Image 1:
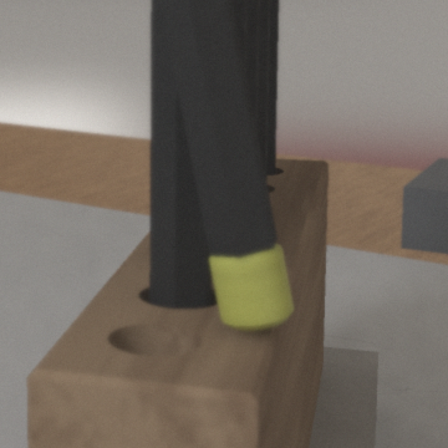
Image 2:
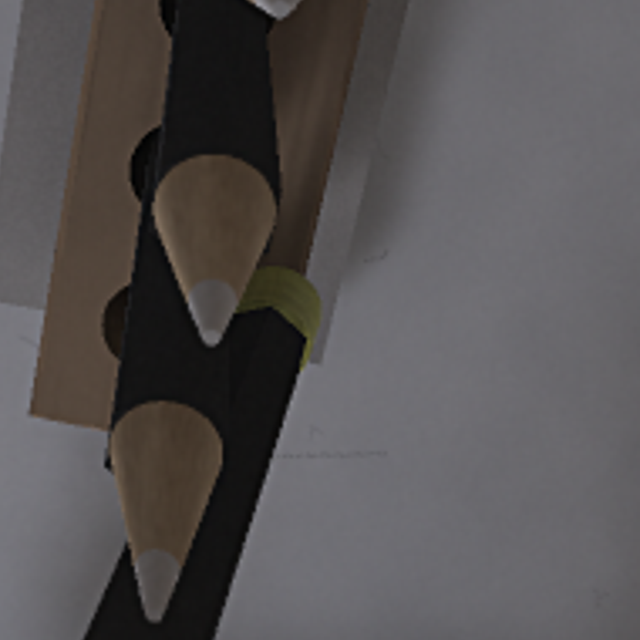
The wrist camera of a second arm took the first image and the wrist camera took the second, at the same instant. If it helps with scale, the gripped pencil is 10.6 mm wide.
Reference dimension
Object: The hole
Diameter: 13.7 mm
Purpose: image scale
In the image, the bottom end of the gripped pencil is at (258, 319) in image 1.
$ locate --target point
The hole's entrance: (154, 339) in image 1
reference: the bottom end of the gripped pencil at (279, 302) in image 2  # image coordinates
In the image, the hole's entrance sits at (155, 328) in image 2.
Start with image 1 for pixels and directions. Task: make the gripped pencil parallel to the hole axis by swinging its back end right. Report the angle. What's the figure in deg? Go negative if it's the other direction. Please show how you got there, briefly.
Leading end at (258, 319)
30 mm back along its center line: (219, 123)
If it were straight, that would be at (262, 119)
The difference has a component of 42.2 px left
At about 7.06 px/mm, that's 42.2 / 7.06 = 6.0 mm
Its back end leans asin(6.0 / 30) = 12° that way, so its leading end points right
Answer: +12
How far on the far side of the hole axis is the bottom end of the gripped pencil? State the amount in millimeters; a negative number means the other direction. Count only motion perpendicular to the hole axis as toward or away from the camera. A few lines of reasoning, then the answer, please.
Image 1: leading end at (258, 319), hole at (154, 339)
Image 2: leading end at (279, 302), hole at (155, 328)
Let g be the gap along the axis, d the offset away from image 1's camera, and s the offset to the right in image 1
s ≈ 15.0 mm
In image 1 it looks 3.4 mm out along the axis: 0.94 g + 0.34 d - 0.02 s = 3.4
In image 2 it looks -4.9 mm out along the axis: 0.47 g - 0.88 d - 0.06 s = -4.9
Solving: g = 1.9 mm, d = 5.6 mm
Answer: +5.6
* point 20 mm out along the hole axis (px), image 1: (155, 206)
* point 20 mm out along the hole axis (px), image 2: (147, 412)
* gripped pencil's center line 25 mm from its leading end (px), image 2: (239, 407)
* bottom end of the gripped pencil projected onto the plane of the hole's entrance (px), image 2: (278, 295)
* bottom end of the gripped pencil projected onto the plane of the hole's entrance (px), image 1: (258, 332)
